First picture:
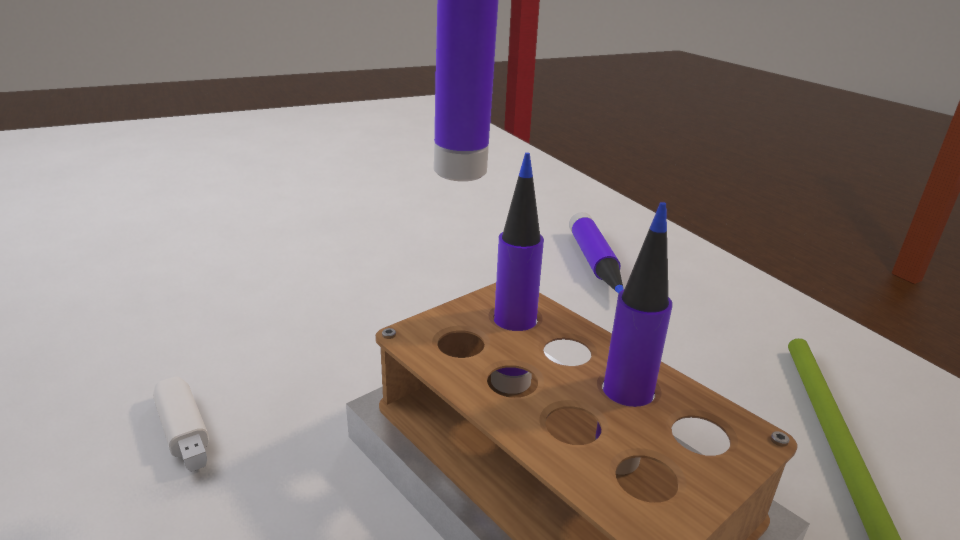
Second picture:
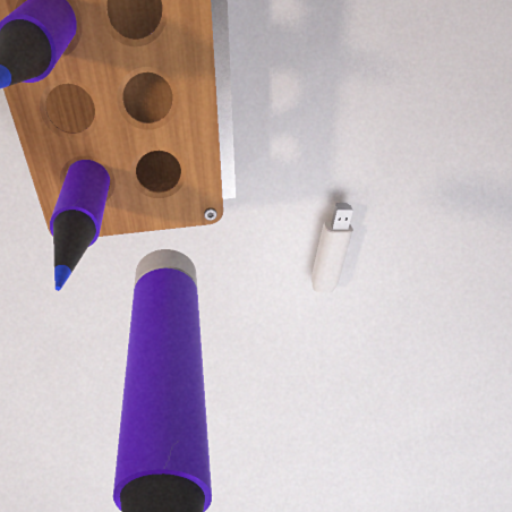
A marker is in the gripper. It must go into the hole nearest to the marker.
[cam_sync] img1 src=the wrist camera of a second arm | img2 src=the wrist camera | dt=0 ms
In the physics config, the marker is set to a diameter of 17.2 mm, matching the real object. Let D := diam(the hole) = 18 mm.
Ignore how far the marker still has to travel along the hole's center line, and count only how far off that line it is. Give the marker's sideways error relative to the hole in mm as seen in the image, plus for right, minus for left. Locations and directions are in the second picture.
+3.2 mm
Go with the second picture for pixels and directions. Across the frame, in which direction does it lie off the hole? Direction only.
right
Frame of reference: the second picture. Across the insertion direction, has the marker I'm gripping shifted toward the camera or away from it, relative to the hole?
It has shifted toward the camera.
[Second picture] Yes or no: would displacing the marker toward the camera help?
No
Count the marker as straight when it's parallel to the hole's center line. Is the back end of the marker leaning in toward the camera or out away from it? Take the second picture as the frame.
toward
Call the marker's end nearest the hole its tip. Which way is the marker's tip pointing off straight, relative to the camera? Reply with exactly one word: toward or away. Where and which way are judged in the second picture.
away
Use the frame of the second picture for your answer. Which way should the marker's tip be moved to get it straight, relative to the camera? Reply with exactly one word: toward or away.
toward
